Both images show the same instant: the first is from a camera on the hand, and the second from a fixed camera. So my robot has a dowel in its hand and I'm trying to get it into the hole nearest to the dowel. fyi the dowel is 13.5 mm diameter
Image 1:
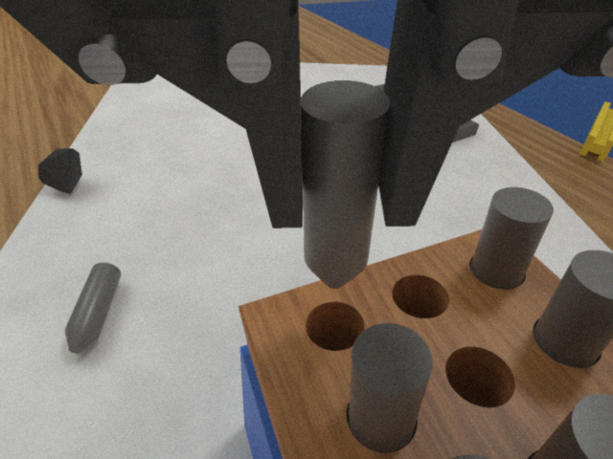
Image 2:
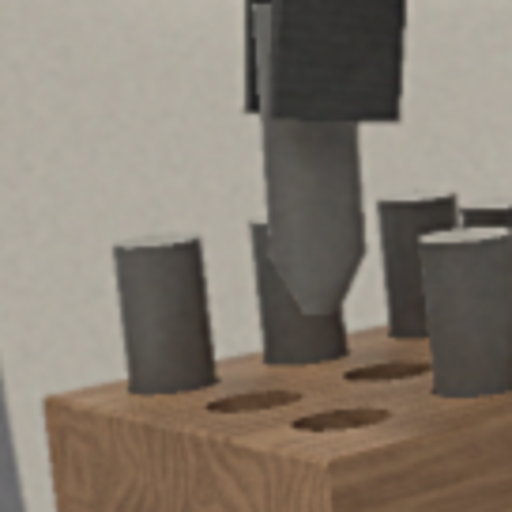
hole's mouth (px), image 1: (334, 325)
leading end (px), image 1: (334, 279)
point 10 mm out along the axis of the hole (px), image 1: (335, 299)
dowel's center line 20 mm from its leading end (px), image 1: (338, 214)
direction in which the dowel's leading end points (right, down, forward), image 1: [0.01, 0.71, 0.70]
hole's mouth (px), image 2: (341, 419)
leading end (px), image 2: (322, 312)
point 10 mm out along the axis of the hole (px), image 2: (334, 350)
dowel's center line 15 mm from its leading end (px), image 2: (315, 206)
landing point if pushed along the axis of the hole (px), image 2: (333, 420)
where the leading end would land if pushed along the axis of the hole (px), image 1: (334, 321)
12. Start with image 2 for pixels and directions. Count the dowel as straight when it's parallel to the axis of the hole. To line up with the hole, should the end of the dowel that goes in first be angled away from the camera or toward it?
away
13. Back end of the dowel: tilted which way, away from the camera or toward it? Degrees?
Away from the camera, 2°
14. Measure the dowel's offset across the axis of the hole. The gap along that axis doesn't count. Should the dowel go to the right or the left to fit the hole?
It should go to the right.
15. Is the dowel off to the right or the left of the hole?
It's off to the left.
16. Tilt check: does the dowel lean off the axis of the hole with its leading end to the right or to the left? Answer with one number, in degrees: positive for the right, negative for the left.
-2
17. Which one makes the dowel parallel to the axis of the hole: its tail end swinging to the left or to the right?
left
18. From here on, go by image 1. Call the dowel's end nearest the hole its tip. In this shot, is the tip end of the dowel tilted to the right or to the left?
It's tilted to the left.
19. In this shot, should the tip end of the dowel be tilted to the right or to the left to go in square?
It should be tilted to the right.
